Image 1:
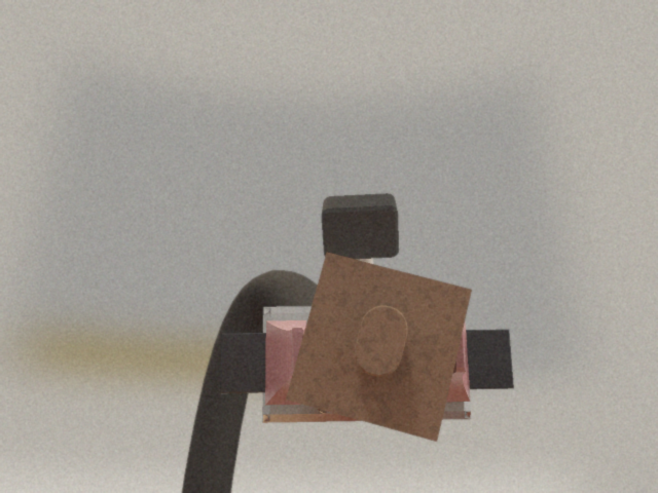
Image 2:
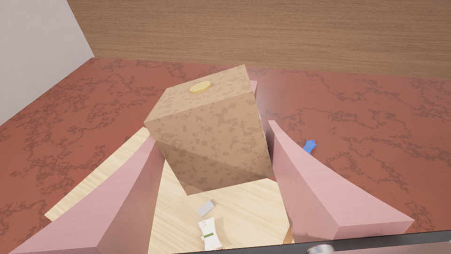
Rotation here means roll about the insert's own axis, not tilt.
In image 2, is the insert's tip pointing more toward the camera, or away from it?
Away
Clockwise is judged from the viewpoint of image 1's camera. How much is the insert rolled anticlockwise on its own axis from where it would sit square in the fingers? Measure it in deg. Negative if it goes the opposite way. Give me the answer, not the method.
-16
